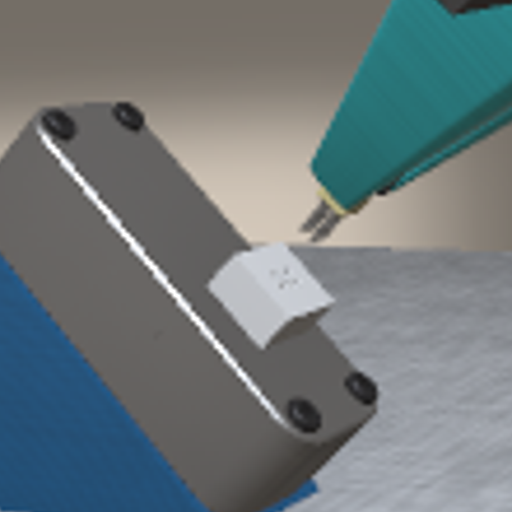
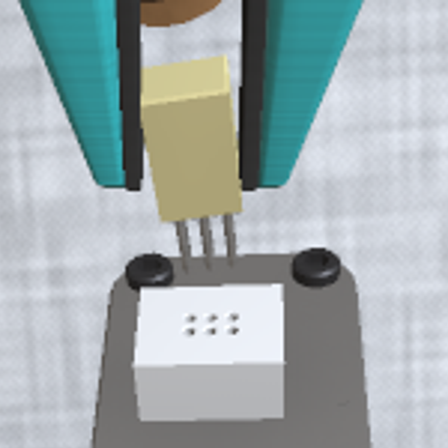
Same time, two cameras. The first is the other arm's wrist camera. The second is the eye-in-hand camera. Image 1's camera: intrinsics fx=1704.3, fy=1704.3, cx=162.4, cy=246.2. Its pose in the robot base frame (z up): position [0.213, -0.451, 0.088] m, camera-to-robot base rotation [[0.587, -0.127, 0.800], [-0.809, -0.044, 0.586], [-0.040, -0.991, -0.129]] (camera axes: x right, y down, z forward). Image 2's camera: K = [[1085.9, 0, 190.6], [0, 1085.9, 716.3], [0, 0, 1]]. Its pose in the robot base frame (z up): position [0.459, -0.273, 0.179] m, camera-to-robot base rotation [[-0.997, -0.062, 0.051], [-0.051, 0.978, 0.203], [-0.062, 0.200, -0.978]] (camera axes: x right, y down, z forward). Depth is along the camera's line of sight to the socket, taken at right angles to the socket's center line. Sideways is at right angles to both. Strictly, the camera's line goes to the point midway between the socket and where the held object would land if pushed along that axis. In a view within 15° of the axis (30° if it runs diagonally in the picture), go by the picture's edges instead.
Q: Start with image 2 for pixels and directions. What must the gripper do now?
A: Swing the grasped pin connector's back end 5 degrees to the right and 5 degrees further from the camera, pivoting on its leading end. Move the grasped pin connector 1.9 mm further from the camera. Then guide it straight in.
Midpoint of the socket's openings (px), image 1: (285, 279)
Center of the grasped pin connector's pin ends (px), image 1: (311, 234)
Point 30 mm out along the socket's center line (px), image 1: (395, 162)
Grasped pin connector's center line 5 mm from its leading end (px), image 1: (329, 213)
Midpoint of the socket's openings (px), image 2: (210, 324)
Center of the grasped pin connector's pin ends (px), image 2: (210, 259)
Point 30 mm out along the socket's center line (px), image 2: (197, 56)
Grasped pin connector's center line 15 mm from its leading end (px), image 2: (190, 130)
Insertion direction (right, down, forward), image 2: [0.06, 0.56, 0.82]
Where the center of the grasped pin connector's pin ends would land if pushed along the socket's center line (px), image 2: (213, 333)
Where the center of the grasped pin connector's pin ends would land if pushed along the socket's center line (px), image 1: (277, 271)
